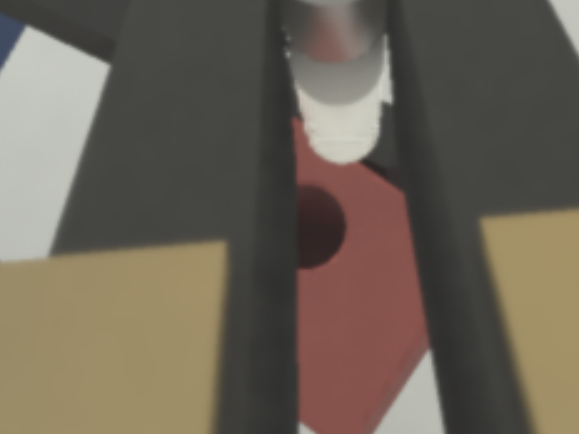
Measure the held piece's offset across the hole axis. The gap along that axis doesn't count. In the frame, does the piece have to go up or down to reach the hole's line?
It has to go down in the frame.
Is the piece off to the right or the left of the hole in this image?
The right
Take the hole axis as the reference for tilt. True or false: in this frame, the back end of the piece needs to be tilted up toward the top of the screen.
True
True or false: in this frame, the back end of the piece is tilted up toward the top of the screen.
False
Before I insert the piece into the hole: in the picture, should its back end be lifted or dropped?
Lifted
